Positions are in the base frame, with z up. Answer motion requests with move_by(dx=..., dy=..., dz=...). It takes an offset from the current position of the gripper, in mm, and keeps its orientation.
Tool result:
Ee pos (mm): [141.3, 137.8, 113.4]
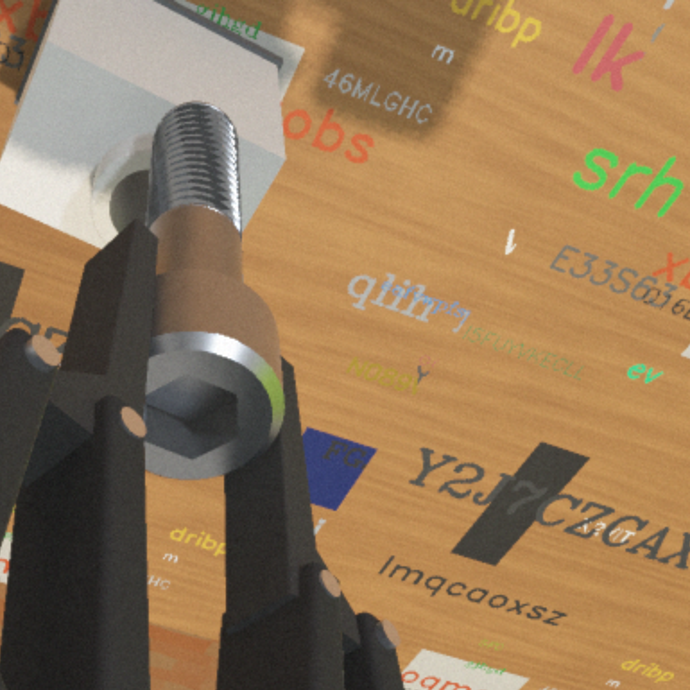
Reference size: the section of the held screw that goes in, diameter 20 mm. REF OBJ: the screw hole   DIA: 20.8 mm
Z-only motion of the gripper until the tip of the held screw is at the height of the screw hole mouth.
move_by(dx=0.0, dy=0.0, dz=-0.3)
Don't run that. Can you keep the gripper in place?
move_by(dx=0.0, dy=0.0, dz=0.0)
